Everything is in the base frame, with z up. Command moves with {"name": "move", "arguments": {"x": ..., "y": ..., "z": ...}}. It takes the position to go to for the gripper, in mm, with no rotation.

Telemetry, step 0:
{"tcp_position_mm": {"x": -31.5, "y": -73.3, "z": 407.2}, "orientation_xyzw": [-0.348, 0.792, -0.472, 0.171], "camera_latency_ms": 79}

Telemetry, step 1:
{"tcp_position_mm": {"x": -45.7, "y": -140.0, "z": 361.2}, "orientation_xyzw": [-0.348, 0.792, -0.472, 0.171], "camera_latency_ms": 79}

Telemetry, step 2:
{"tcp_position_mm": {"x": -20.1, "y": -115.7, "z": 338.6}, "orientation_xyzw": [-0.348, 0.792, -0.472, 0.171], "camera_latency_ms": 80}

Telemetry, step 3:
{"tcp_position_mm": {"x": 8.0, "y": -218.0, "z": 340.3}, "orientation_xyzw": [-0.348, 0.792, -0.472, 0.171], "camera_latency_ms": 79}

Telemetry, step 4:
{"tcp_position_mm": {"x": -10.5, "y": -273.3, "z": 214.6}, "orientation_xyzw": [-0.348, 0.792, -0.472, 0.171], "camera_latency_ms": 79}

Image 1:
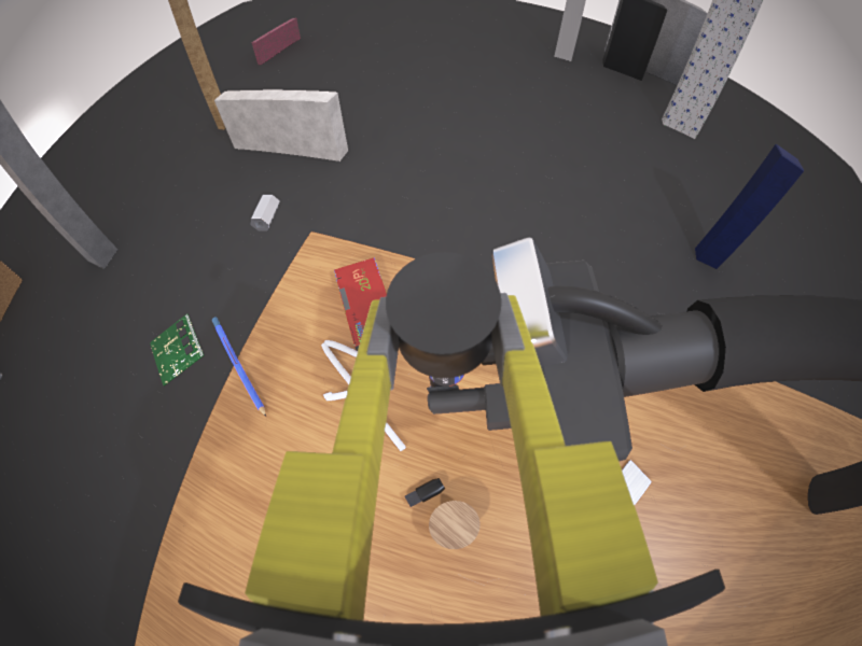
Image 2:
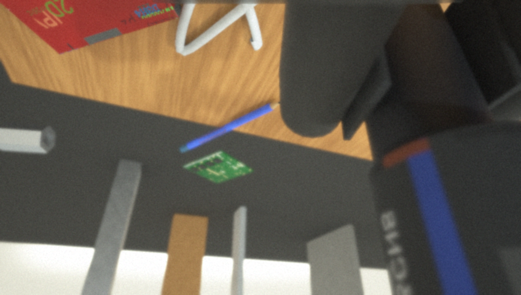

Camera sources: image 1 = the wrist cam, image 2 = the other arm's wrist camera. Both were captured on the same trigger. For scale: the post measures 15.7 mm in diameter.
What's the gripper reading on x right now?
-10.5 mm
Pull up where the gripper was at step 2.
{"x": -20.1, "y": -115.7, "z": 338.6}
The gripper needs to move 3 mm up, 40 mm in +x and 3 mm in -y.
{"name": "move", "arguments": {"x": 29.5, "y": -276.3, "z": 217.6}}
